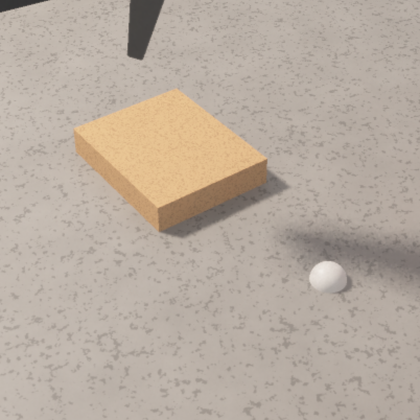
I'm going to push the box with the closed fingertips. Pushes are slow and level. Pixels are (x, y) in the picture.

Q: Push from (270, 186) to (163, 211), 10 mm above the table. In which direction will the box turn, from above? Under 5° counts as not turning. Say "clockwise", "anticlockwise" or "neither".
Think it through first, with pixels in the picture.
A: In the picture, it goes mostly left.
The center of mass is at (168, 155).
The push's line passes below the center of mass.
Pushing left, below the center of mass, turns it clockwise.
Answer: clockwise
